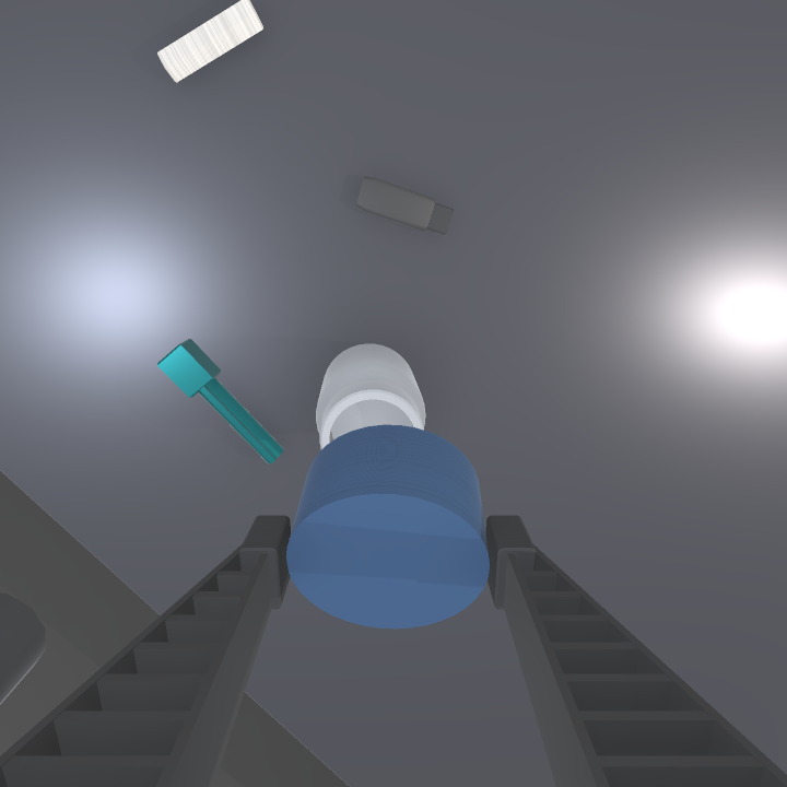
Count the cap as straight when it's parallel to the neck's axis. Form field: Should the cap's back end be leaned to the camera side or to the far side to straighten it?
The back end should be leaned 15.8° to the camera side.
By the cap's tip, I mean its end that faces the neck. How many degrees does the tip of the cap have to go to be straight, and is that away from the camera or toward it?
15.8°, away from the camera
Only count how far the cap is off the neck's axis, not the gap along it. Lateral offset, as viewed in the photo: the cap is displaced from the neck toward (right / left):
Right
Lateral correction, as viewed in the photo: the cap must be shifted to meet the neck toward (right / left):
Left
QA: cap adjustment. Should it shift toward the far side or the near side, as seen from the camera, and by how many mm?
Far side, 12.8 mm
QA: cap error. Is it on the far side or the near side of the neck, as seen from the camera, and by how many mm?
Near side, 12.8 mm
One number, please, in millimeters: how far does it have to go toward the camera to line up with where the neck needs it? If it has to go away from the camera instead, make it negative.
-12.8 mm
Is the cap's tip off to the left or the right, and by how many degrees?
The right, 7.4°
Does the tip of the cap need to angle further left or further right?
Further left
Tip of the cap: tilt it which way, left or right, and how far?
7.4° to the left
